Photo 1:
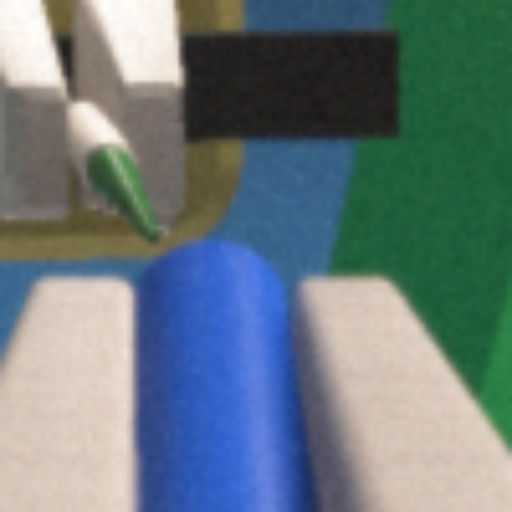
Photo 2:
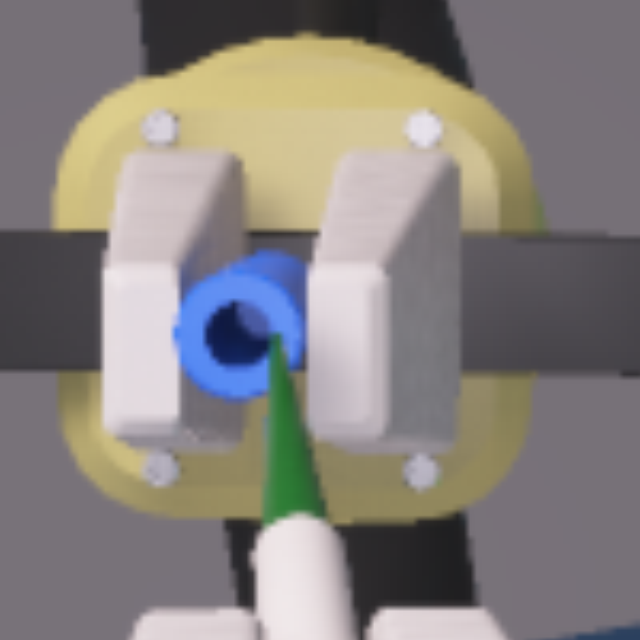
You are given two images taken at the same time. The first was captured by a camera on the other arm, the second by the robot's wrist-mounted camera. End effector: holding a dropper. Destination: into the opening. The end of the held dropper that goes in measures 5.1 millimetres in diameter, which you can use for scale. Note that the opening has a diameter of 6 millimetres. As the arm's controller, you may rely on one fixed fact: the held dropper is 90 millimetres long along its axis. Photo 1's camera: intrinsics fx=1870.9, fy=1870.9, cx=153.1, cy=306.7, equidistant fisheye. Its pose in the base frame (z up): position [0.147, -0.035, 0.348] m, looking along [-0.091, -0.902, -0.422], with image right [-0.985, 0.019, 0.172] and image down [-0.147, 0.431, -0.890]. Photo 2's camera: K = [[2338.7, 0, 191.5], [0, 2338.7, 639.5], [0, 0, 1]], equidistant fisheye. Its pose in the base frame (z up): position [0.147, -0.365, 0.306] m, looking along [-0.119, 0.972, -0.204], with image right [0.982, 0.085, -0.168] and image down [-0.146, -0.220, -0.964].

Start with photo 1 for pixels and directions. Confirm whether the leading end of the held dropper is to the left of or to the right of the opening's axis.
Left
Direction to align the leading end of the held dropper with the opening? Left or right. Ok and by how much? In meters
Right, 0.004 m
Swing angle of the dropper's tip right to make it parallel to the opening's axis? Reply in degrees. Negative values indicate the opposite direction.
-6
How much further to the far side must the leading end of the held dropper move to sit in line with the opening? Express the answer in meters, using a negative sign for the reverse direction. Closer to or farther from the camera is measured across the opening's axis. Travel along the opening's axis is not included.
+0.001
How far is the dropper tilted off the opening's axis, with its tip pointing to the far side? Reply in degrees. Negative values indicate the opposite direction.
-15
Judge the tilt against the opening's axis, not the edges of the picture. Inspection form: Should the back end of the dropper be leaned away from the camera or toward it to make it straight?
The back end should be leaned 15° toward the camera.
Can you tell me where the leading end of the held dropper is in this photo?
(153,238)
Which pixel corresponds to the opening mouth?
(208,308)
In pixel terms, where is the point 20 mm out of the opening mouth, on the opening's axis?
(198,200)
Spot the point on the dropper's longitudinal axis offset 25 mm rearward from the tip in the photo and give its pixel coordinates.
(125,195)
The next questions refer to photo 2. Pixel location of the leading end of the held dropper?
(277,338)
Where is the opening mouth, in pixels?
(238,335)
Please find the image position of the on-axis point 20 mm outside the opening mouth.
(221,352)
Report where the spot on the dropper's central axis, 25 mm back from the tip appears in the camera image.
(288,452)
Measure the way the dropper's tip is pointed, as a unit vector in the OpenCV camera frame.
[0.00, -0.45, 0.89]
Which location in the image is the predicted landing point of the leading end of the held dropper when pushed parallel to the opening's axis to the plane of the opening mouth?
(283,329)
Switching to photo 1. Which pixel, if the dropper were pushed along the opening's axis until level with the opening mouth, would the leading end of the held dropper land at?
(155,301)
